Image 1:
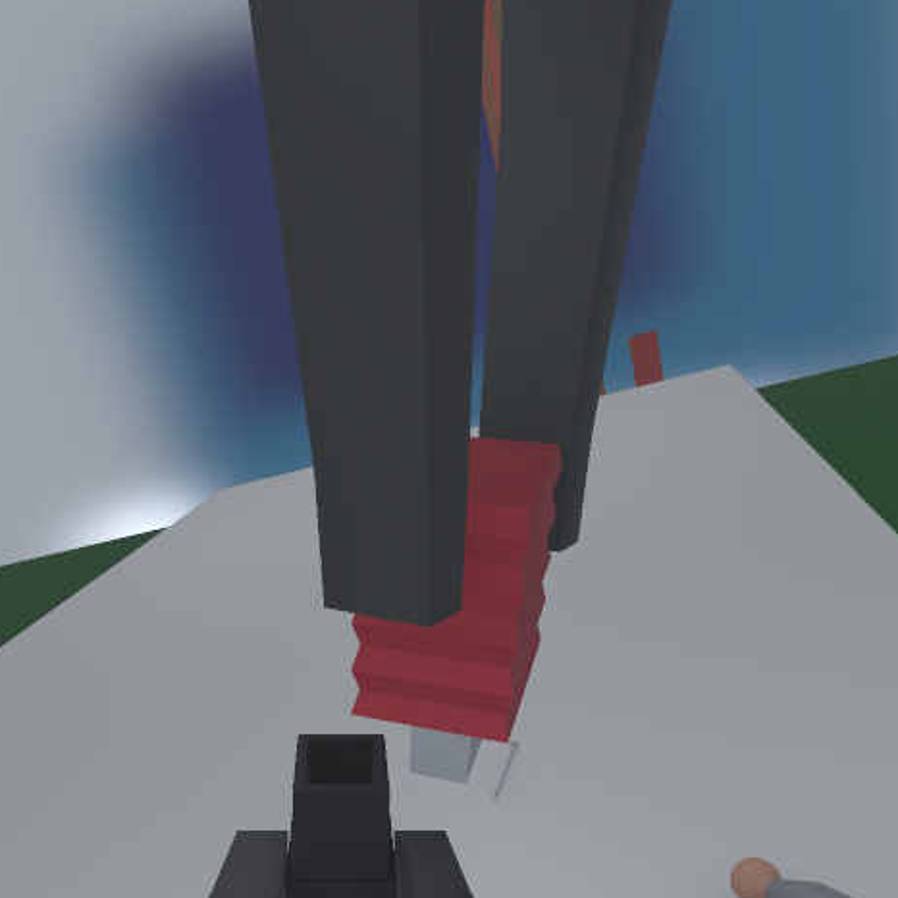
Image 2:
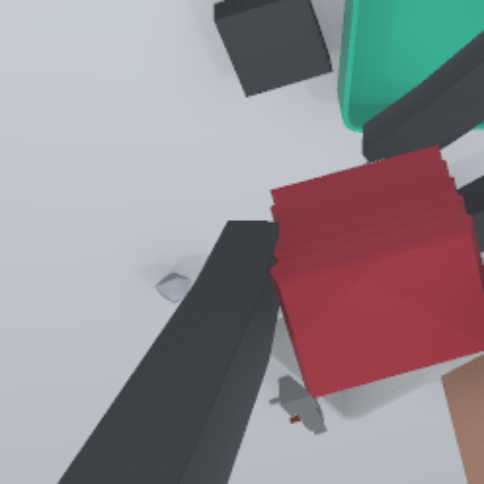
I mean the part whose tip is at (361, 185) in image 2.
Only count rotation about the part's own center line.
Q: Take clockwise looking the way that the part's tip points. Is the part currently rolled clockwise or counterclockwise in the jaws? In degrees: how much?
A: 14° counterclockwise
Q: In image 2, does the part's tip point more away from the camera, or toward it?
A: Away
